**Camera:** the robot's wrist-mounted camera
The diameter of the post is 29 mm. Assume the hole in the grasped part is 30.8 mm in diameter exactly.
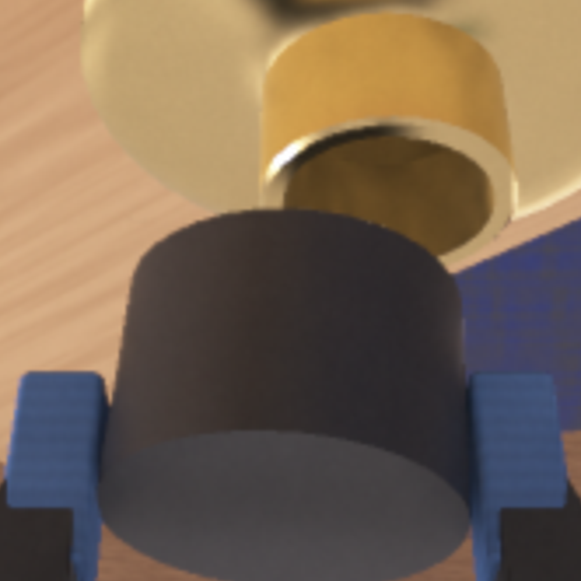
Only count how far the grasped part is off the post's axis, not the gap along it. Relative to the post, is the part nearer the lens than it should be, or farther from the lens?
Nearer
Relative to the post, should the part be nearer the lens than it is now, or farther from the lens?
Farther
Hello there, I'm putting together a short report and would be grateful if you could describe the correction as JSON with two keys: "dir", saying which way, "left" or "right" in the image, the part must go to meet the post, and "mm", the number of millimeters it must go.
{"dir": "right", "mm": 10}
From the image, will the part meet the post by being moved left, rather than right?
No
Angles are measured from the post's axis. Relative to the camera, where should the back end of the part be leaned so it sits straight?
Toward the camera
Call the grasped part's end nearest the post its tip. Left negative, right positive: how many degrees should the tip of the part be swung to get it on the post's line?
-3°
